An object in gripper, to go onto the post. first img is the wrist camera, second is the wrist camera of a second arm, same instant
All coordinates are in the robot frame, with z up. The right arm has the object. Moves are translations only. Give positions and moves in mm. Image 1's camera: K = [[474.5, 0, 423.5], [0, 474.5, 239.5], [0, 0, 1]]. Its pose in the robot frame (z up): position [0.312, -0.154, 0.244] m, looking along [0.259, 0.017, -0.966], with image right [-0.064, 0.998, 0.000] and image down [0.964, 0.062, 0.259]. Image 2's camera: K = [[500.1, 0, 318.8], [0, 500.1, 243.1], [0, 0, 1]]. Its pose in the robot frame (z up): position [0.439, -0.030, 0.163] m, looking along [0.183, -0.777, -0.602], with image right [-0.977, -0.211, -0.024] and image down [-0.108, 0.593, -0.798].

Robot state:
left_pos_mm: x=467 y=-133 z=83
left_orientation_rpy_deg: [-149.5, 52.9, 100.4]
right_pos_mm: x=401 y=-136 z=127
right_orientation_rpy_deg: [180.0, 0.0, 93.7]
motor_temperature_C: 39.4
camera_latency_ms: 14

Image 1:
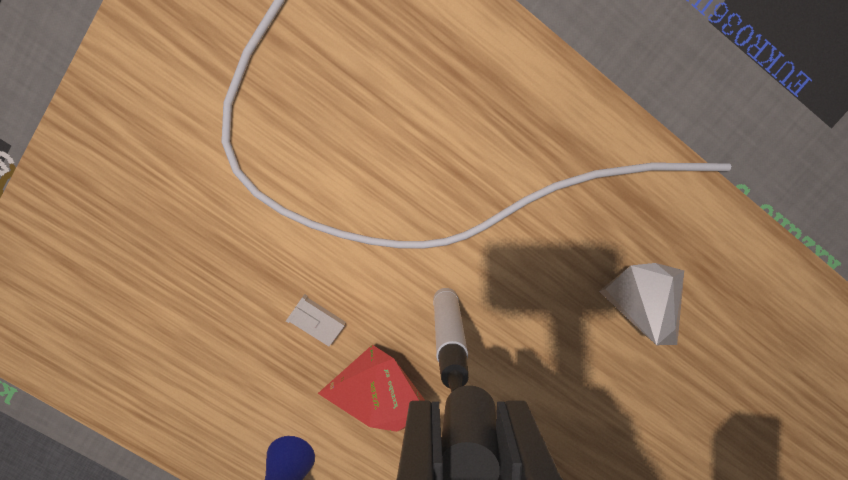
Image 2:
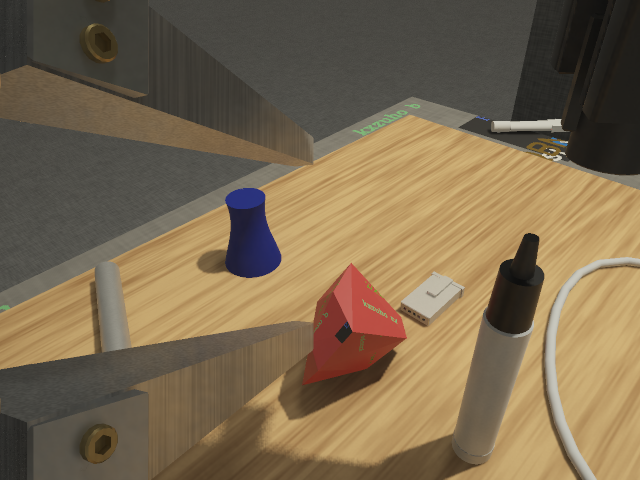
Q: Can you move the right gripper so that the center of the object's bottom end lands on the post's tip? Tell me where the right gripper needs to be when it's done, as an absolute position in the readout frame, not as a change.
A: x=410 y=-138 z=105
